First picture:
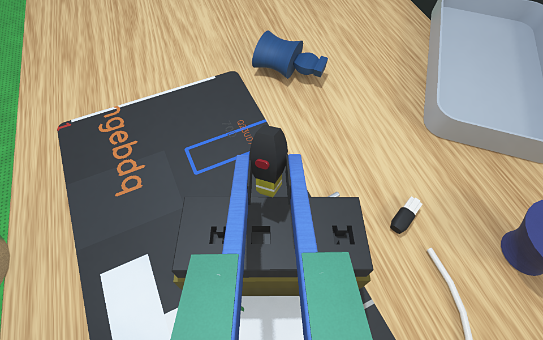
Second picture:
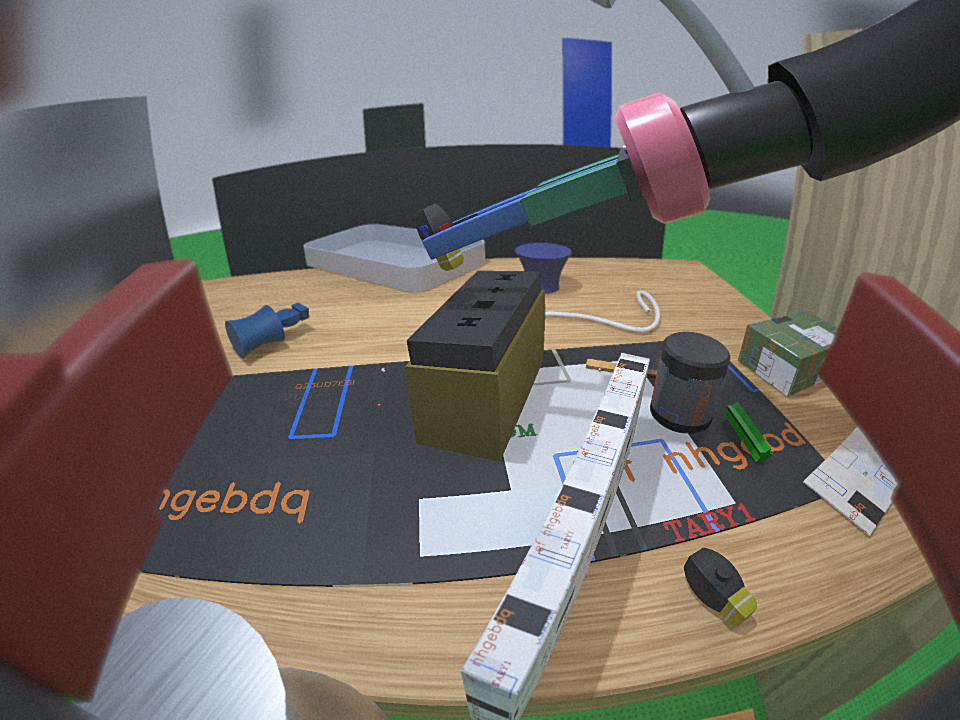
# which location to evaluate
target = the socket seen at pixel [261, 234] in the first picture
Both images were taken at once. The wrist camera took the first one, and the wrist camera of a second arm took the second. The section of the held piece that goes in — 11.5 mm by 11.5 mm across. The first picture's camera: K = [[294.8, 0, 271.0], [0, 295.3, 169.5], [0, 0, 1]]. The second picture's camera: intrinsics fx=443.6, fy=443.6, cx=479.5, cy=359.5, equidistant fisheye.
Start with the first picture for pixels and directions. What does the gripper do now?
Tilt the held piece's back end 19.7° toward the camera, pivoting on its leading end. Twist it 25.6° counterclockwise, as seen from its back end. Move the held piece 5 mm left and 19 mm toward the camera. Then guide it straight in.
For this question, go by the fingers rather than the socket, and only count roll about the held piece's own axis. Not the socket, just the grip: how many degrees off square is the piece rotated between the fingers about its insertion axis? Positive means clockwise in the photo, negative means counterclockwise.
25.6°
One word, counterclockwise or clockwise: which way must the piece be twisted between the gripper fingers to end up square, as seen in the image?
counterclockwise
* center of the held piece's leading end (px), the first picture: [269, 191]
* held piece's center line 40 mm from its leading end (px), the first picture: [268, 133]
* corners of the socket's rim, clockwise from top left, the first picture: [251, 226], [270, 226], [270, 244], [251, 244]
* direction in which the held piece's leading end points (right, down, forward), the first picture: [0.01, 0.81, 0.59]
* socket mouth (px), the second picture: [483, 304]
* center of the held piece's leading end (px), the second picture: [454, 267]
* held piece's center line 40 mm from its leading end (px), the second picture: [426, 210]
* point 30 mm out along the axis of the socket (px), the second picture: [478, 258]
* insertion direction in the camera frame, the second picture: [0.10, 0.87, 0.48]
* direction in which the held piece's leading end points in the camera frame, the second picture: [0.42, 0.83, 0.36]
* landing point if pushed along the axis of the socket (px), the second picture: [458, 300]
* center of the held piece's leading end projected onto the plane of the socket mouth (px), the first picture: [268, 208]
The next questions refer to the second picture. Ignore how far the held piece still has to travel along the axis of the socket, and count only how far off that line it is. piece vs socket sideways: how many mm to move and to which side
15 mm, right
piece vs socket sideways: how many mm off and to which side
15 mm, left
